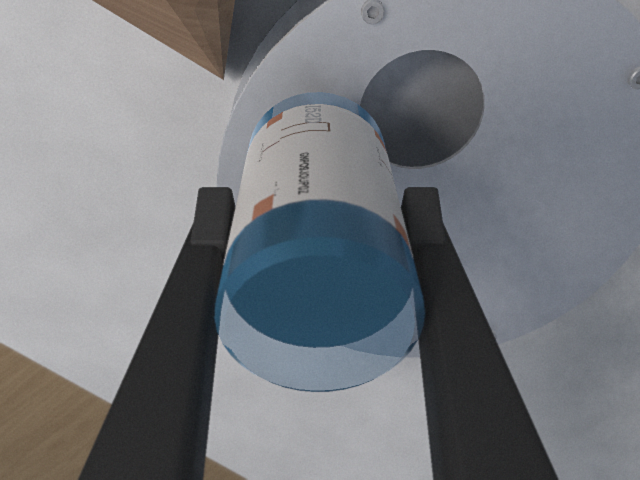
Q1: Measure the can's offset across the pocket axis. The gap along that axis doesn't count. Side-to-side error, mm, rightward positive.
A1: -31.1 mm
